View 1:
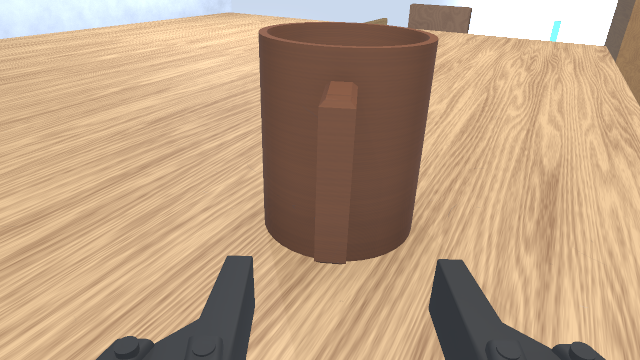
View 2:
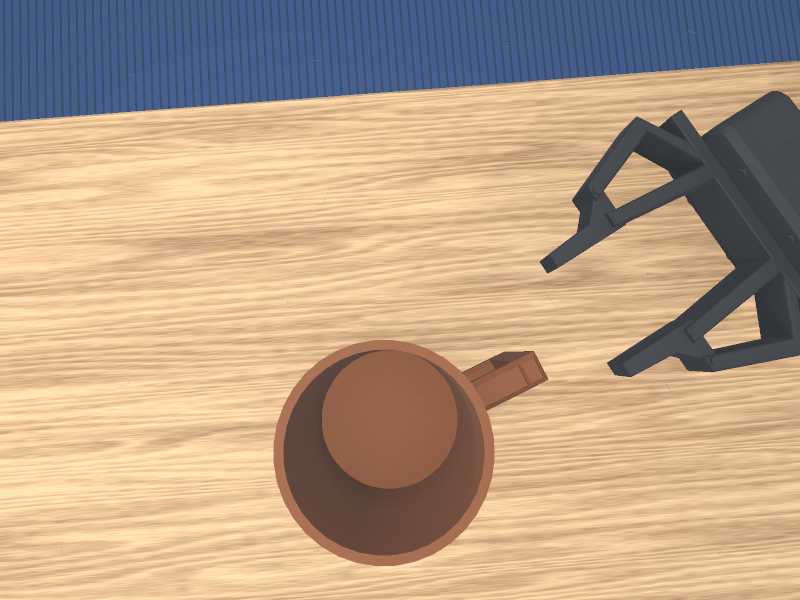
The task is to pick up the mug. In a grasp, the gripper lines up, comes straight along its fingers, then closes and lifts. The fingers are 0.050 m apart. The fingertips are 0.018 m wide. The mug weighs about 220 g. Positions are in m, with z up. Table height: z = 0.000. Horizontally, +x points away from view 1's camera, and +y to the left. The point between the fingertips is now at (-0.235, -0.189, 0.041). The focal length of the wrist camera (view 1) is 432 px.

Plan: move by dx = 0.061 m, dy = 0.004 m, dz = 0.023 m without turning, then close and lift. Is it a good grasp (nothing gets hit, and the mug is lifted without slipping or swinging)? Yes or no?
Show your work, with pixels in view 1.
Open fingertips: (262, 127) and (393, 130)
Their height above the table: 0.064 m
Way in: clear.
The fingers overlap it by 0.025 m from their tips.
Width at the pads: 0.012 m
Once gripped, the pads press on it head-on.
Weight: about 220 g
Center of mass: (340, 151)
The pads can hold that.
Answer: Yes

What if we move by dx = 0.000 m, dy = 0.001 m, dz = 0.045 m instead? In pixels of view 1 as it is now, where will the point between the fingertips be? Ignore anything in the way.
(349, 133)

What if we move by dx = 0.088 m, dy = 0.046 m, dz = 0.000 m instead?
(234, 155)
